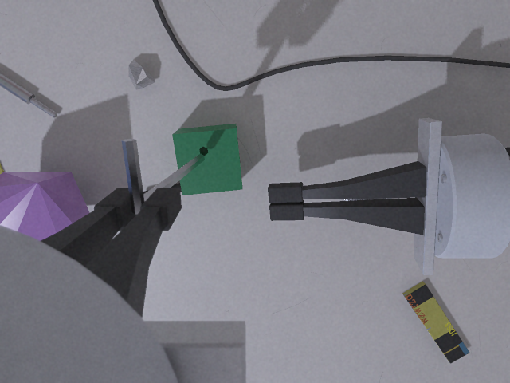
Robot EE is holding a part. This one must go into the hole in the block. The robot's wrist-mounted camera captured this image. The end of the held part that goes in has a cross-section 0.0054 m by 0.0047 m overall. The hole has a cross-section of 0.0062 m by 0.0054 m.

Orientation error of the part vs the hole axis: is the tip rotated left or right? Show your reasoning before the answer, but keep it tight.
Tip at (201, 157)
50 mm back along its center line: (167, 183)
If it were straight, that would be at (191, 179)
The difference has a component of 25.2 px left
At about 2.07 px/mm, that's 25.2 / 2.07 = 12.2 mm
Its tail end leans asin(12.2 / 50) = 14° that way, so its tip points right
Answer: Right
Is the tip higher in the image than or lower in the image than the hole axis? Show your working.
Tip at (201, 157), hole at (203, 151)
Gap along the axis ≈ 8.3 mm
Pushed straight in, it lands at (202, 154)
Its miss has a component of 3.7 px down in the image
Scale that way ≈ 1.52 px/mm
Offset = 3.7 / 1.52 = 2.4 mm
Answer: Lower
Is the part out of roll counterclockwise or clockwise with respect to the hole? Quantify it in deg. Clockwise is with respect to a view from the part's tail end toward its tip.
Hard to tell from this view: somewhere between 30° clockwise and 1° clockwise. I'd look again from closer, or from another side.
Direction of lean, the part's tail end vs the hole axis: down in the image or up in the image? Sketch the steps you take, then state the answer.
Tip at (201, 157)
50 mm back along its center line: (167, 183)
If it were straight, that would be at (191, 179)
The difference has a component of 4.2 px down in the image
At about 1.97 px/mm, that's 4.2 / 1.97 = 2.1 mm
Its tail end leans asin(2.1 / 50) = 2° that way, so its tip points up in the image
Answer: Down
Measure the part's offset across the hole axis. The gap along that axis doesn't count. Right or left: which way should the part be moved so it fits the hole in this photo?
right
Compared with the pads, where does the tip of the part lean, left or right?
Right
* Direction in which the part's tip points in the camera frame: [0.18, -0.35, 0.92]
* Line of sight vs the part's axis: 25°
